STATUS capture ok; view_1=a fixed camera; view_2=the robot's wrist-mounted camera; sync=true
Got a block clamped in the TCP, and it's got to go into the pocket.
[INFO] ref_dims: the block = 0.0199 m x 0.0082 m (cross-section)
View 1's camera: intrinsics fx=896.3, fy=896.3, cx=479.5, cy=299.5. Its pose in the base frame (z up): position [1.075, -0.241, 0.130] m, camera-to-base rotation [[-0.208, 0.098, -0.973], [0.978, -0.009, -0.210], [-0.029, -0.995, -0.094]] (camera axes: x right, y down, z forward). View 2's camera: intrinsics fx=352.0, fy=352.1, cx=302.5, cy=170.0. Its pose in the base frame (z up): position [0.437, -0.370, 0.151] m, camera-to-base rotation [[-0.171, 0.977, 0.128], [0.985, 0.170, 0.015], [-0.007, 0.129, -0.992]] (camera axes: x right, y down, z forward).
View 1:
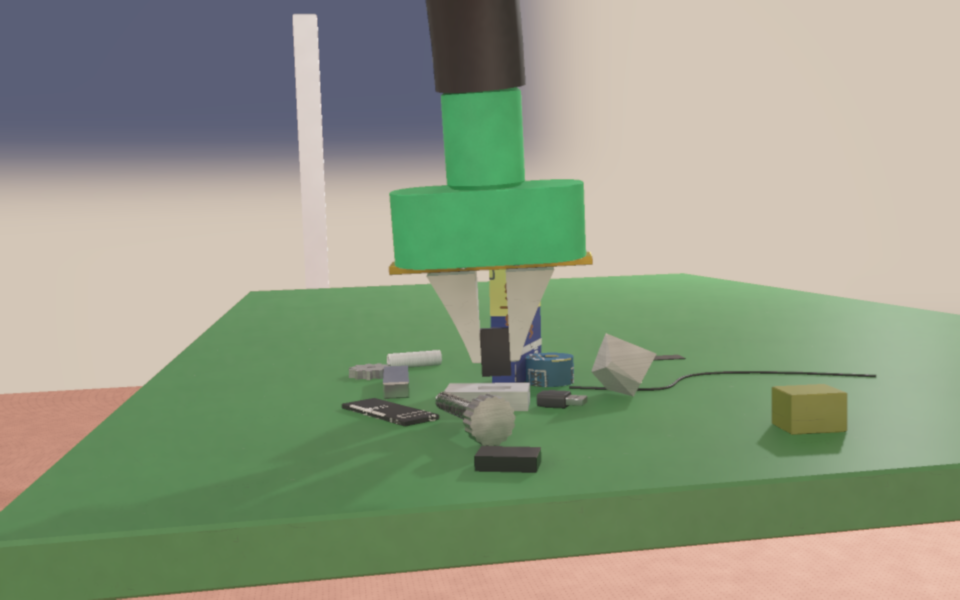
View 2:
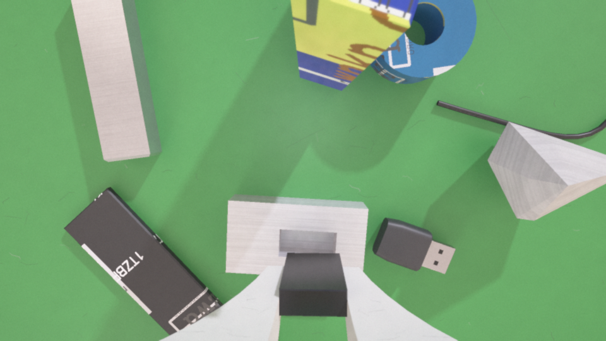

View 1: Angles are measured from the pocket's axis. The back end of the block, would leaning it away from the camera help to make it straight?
No

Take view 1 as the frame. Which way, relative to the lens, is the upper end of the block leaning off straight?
Away from the lens
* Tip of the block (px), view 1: [496, 375]
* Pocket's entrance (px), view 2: [307, 244]
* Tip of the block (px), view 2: [313, 263]
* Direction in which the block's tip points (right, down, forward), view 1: [0.05, 1.00, 0.07]
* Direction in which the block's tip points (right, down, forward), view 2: [0.03, -0.10, 0.99]
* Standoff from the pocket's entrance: 9.1 mm
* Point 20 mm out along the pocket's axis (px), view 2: [307, 264]
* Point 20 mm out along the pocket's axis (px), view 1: [493, 358]
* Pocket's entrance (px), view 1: [494, 387]
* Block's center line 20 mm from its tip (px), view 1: [495, 346]
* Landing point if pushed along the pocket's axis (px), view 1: [497, 388]
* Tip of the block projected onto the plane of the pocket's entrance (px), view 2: [312, 254]

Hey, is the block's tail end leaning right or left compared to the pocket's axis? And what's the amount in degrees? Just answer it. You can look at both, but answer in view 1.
1° left
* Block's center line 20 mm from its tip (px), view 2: [313, 285]
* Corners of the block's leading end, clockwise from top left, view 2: [287, 252], [339, 253], [339, 273], [287, 273]

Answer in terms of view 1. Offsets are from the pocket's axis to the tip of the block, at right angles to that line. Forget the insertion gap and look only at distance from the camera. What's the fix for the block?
Move it away from the camera.

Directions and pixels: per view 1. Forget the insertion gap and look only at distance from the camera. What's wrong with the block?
Too close to the camera.

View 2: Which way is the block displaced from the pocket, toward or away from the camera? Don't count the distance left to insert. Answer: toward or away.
away
